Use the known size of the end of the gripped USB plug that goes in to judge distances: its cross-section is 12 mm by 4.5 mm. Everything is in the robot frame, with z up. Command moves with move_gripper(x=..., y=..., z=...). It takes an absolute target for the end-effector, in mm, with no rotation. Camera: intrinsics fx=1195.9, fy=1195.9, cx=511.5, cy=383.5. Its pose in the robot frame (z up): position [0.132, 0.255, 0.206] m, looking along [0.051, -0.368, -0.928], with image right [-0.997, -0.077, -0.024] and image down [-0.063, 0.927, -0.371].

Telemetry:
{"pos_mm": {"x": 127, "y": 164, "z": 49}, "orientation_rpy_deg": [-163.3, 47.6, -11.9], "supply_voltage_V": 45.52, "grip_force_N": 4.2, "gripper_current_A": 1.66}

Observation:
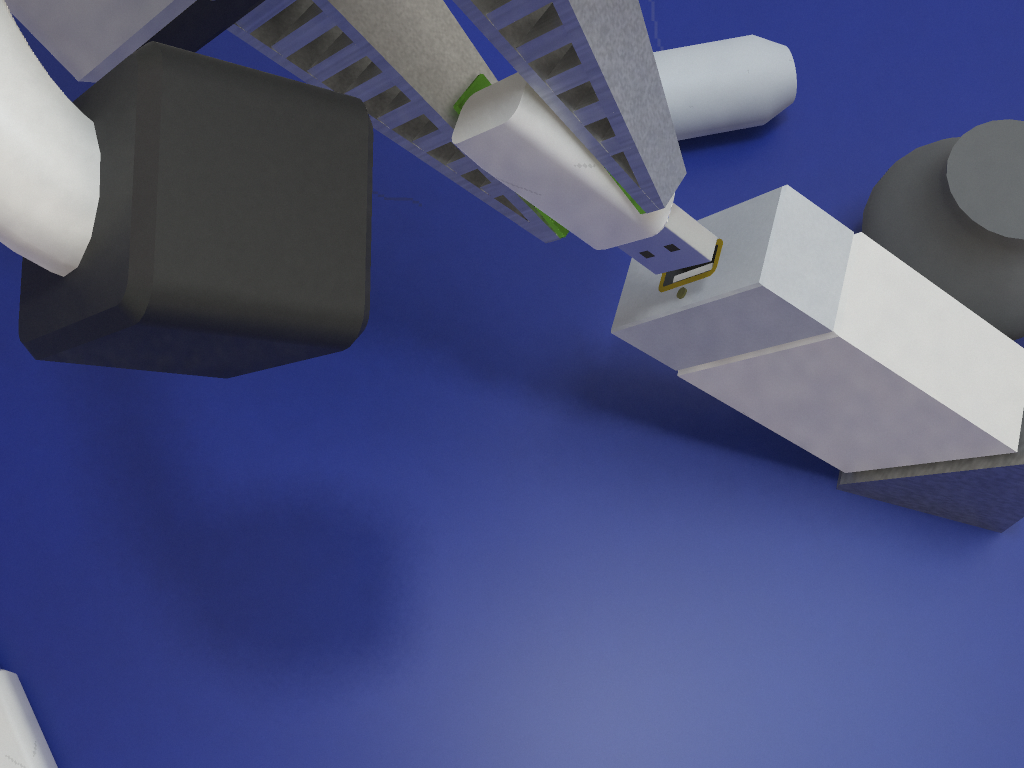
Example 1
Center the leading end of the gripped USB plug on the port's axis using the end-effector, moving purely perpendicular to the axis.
move_gripper(x=131, y=159, z=43)
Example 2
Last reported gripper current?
1.66 A
